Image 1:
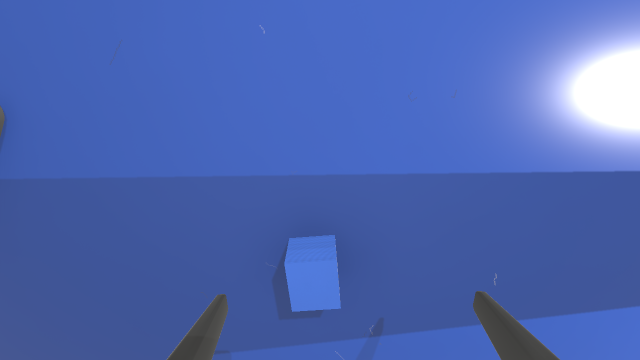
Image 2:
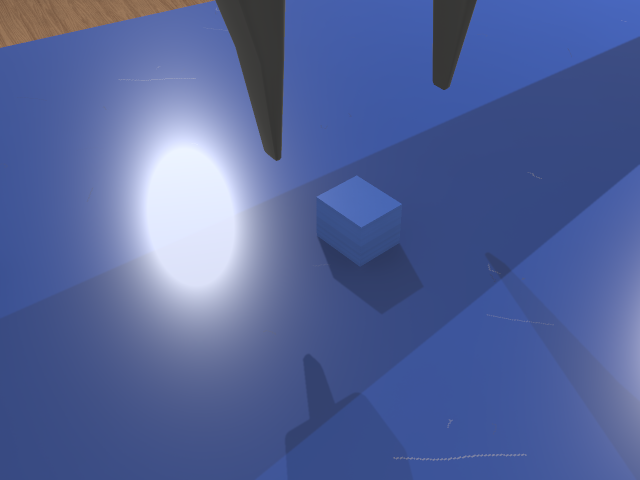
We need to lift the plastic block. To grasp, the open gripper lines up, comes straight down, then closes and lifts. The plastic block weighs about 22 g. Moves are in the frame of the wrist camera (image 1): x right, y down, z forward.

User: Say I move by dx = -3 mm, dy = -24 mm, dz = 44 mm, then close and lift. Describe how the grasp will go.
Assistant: The fingers miss it, and close on air.

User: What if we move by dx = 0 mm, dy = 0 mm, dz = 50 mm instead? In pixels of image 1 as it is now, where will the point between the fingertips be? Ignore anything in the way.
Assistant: [341, 266]
